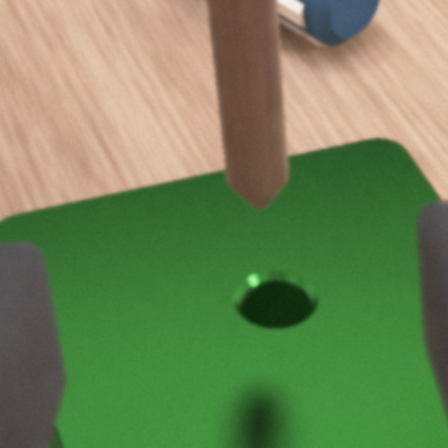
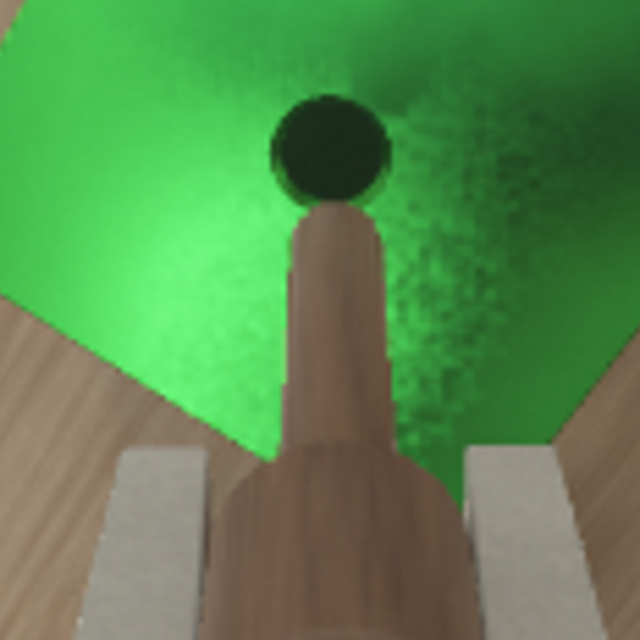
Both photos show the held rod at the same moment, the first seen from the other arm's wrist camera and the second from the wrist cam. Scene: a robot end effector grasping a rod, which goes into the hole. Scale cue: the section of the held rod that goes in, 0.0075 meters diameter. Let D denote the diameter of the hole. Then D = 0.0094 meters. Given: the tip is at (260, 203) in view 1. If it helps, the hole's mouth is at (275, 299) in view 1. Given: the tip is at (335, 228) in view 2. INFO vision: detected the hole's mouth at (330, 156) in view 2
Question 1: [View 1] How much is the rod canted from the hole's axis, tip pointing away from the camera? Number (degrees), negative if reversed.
4

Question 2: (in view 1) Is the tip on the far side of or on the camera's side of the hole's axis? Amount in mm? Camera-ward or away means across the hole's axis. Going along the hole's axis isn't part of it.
1 mm to the camera's side

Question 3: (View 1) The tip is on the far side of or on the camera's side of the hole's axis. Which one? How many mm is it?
1 mm to the camera's side
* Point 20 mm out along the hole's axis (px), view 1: (275, 177)
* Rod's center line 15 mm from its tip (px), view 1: (251, 104)
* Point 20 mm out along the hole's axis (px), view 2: (310, 228)
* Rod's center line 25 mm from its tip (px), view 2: (336, 344)
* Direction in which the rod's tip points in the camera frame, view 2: [-0.01, -0.42, 0.91]
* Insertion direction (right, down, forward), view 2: [0.07, -0.41, 0.91]
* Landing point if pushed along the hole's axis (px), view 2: (350, 168)
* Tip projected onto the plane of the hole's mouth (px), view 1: (261, 303)
